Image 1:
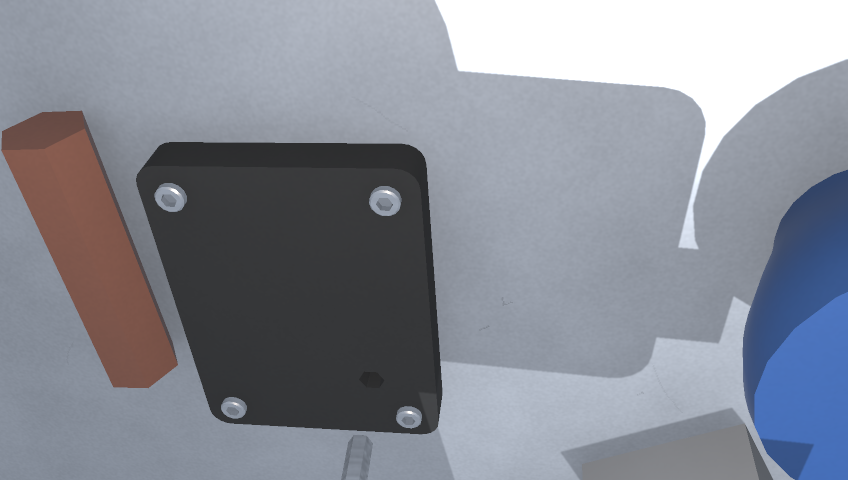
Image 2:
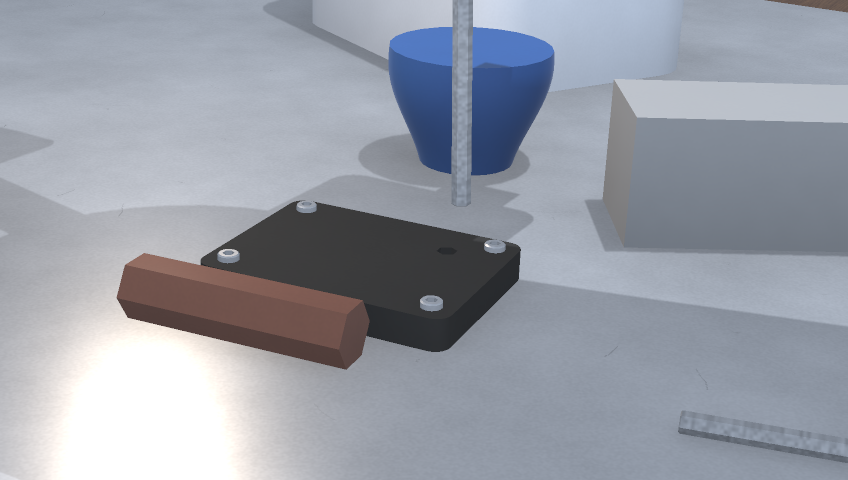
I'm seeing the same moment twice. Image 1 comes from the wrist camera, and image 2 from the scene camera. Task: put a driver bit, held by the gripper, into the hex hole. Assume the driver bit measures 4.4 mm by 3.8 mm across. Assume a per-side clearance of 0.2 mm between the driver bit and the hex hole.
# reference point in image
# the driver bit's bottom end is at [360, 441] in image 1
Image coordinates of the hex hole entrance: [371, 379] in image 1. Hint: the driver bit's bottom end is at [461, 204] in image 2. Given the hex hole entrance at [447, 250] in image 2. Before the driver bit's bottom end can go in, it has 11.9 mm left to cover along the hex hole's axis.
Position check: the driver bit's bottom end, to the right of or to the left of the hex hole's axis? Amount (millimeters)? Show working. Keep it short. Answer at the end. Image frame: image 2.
Tip at [461, 204], hex hole at [447, 250]
Gap along the axis ≈ 11.9 mm
Pushed straight in, it lands at [458, 253]
Its miss has a component of 11.7 px to the right
Scale that way ≈ 4.4 px/mm
Offset = 11.7 / 4.4 = 2.7 mm
Answer: right, 2.7 mm

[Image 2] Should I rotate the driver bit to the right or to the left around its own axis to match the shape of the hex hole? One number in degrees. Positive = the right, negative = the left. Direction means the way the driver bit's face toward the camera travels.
+4

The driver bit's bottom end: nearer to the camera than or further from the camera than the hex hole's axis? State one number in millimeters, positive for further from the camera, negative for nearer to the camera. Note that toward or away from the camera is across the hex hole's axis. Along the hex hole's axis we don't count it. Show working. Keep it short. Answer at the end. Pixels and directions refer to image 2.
Image 2: tip at [461, 204], hex hole at [447, 250]
Image 1: tip at [360, 441], hex hole at [371, 379]
Let g be the gap along the axis, d the offset away from image 2's camera, and s the offset to the right in image 2
s ≈ 2.7 mm
In image 2 it looks 10.5 mm out along the axis: 0.92 g + 0.39 d = 10.5
In image 1 it looks 0.6 mm across the axis (right is positive): 0.79 d + 0.61 s = 0.6
Solving: g = 12.0 mm, d = -1.3 mm
Answer: -1.3

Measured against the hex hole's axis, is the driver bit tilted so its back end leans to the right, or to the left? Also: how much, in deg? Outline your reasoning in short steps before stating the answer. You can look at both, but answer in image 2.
Tip at [461, 204]
30 mm back along its center line: [462, 71]
If it were straight, that would be at [467, 74]
The difference has a component of 5.5 px to the left
At about 4.63 px/mm, that's 5.5 / 4.63 = 1.2 mm
Its back end leans asin(1.2 / 30) = 2° that way, so its tip points to the right
Answer: left, 2 degrees

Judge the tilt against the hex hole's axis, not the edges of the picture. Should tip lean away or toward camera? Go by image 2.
away

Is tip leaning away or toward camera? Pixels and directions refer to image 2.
toward
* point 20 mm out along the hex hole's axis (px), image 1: [350, 468]
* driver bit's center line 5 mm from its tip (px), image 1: [356, 463]
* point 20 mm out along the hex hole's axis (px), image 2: [450, 168]
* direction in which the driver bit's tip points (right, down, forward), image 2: [0.00, 0.95, 0.30]
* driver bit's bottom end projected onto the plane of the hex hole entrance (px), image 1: [372, 390]

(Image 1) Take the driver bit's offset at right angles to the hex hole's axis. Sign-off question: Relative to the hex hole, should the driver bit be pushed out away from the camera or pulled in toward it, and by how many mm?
In toward the camera, 2.9 mm

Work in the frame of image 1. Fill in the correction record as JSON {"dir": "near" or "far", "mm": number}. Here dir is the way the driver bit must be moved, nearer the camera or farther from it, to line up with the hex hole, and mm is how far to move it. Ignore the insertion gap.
{"dir": "near", "mm": 2.9}

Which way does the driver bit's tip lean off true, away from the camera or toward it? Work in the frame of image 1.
Away
